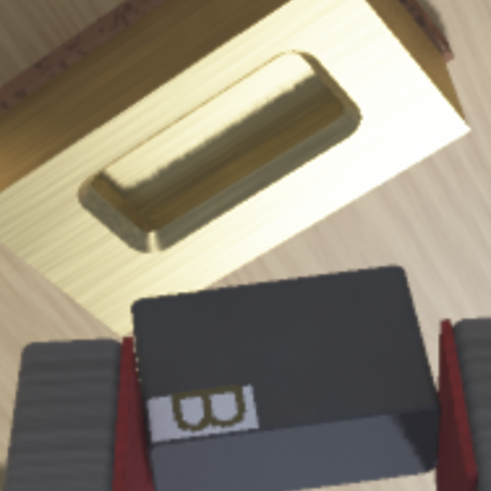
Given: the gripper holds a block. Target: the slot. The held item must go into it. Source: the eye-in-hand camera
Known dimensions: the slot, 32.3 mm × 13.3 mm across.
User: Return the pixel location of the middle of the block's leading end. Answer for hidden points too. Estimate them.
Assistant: [269, 315]
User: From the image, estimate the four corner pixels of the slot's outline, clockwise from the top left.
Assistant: [86, 192], [295, 58], [352, 122], [149, 247]
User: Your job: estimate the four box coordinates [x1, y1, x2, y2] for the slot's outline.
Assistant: [86, 58, 352, 247]
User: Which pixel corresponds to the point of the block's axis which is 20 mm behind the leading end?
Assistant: [295, 453]
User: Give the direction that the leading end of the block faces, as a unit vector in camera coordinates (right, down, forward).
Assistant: [-0.12, -0.79, 0.61]
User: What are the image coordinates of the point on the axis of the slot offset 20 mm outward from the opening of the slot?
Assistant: [241, 270]
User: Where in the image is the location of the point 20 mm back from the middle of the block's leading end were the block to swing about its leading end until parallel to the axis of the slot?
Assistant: [298, 451]
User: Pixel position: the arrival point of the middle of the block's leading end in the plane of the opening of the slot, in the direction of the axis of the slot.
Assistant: [235, 152]
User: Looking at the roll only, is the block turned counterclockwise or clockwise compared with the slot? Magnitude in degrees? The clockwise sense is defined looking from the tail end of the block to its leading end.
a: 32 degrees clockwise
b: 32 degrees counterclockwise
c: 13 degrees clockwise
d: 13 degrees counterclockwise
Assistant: a
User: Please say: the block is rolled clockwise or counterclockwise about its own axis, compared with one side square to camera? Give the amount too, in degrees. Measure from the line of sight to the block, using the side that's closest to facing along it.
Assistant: clockwise, 5 degrees
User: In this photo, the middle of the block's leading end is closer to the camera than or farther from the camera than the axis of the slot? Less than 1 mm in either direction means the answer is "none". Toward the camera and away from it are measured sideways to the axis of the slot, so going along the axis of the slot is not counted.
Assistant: none
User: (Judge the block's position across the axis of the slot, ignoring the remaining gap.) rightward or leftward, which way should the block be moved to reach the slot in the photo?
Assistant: leftward
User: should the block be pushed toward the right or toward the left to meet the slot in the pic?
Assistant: toward the left
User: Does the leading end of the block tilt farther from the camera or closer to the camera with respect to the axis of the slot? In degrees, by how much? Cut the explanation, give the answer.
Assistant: closer, 1 degree
